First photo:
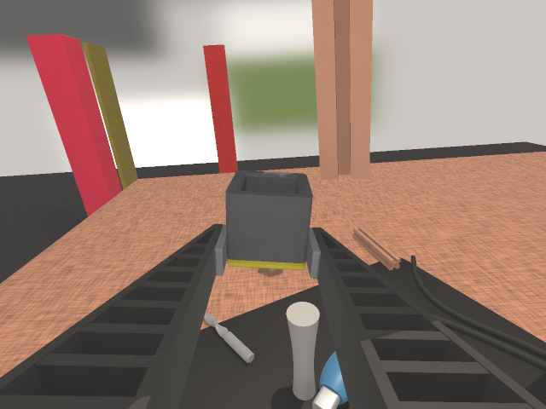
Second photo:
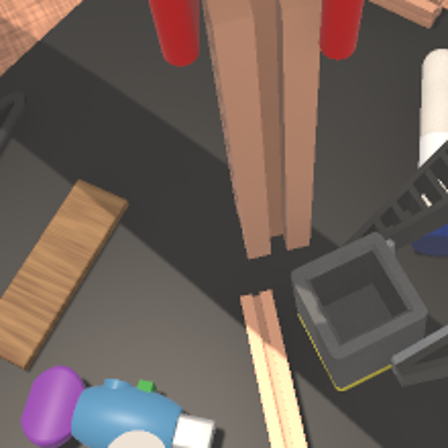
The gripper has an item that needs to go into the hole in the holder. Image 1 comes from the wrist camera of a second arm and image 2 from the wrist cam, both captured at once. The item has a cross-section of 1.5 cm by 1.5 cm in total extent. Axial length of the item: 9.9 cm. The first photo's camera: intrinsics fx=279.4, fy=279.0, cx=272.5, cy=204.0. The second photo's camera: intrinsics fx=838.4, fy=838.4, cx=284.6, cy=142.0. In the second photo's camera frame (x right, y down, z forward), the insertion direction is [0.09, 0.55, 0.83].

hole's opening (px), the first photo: (270,182)
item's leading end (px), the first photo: (344,172)
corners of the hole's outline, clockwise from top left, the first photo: (246,173), (296,175), (299,192), (239,189)
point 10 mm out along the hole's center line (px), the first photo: (271,149)
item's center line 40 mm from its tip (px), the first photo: (342,37)
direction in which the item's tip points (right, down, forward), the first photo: [0.11, 0.92, 0.38]
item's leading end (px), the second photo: (271,223)
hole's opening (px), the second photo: (357,292)
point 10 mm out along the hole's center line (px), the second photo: (356,274)
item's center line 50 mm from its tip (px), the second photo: (265,130)
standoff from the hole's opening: 1.7 mm
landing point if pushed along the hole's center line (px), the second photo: (272,226)
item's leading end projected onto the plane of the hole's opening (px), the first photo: (343,176)
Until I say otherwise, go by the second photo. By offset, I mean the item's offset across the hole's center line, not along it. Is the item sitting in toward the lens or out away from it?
out
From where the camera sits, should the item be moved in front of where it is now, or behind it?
in front
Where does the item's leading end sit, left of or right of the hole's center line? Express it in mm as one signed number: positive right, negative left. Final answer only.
-17.8
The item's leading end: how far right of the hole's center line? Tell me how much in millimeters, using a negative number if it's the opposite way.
-17.8
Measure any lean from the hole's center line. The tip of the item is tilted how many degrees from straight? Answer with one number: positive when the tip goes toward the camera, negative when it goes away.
-8.3°
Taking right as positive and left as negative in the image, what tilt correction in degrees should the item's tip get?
3.7°
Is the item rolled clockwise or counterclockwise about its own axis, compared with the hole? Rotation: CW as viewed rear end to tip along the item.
clockwise
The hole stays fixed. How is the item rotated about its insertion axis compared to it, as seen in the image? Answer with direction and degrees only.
clockwise 11.9 degrees
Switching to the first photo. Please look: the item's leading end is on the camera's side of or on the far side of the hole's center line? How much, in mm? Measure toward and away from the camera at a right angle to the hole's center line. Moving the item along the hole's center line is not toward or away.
far side, 13.2 mm
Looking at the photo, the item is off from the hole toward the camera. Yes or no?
No
